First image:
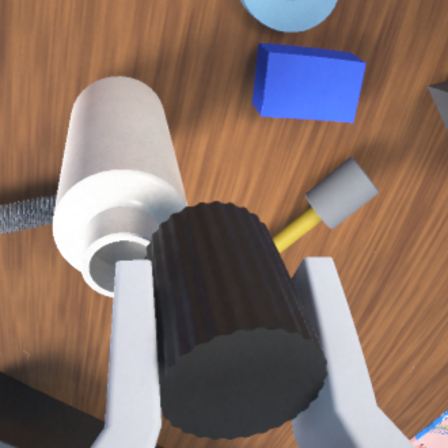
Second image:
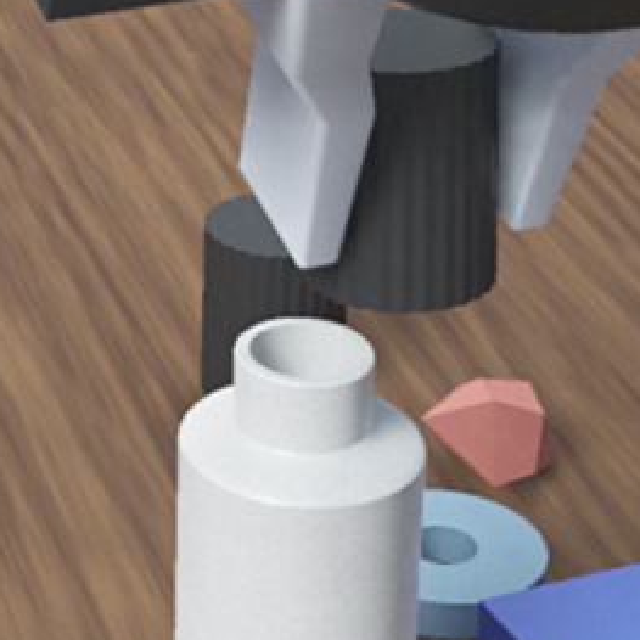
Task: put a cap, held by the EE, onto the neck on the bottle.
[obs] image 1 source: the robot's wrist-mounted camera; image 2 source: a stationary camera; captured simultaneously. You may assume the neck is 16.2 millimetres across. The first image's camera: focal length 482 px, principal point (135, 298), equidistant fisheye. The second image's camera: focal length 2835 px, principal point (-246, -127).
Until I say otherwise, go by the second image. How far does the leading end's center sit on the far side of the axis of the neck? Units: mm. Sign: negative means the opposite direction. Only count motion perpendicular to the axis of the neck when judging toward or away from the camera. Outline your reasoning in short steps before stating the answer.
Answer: The second image: leading end at (398, 273), neck at (304, 350)
The first image: leading end at (209, 258), neck at (123, 268)
Let g be the gap along the axis, d the offset away from the second image's camera, and s the offset to the right in the second image
s ≈ 10.5 mm
In the second image it looks 9.9 mm out along the axis: 0.88 g + 0.48 d - 0.01 s = 9.9
In the first image it looks -1.2 mm out along the axis: 0.65 g - 0.66 d + 0.38 s = -1.2
Solving: g = 4.6 mm, d = 12.4 mm
=> 12.4
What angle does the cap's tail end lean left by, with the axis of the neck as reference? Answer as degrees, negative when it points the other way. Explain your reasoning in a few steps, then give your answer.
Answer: Leading end at (398, 273)
20 mm back along its center line: (398, 117)
If it were straight, that would be at (405, 121)
The difference has a component of 6.8 px left
At about 8.68 px/mm, that's 6.8 / 8.68 = 0.8 mm
Its tail end leans asin(0.8 / 20) = 2° that way, so its leading end points right
=> 2
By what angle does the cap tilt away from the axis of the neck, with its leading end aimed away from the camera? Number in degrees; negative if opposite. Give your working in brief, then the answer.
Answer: If it were straight, the cap would be seen about 63° from end-on
It's seen about 66° from end-on
Its tail end leans 66 - 63 = 3° away from the camera, so its leading end points towards the camera
=> -3
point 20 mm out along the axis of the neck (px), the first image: (127, 350)
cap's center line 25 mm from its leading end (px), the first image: (237, 364)
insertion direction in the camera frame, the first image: [-0.05, -0.70, 0.72]
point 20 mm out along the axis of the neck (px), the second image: (310, 196)
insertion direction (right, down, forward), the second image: [0.03, 0.94, 0.33]
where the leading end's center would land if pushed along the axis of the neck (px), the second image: (396, 307)
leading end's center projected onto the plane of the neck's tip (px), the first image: (205, 242)
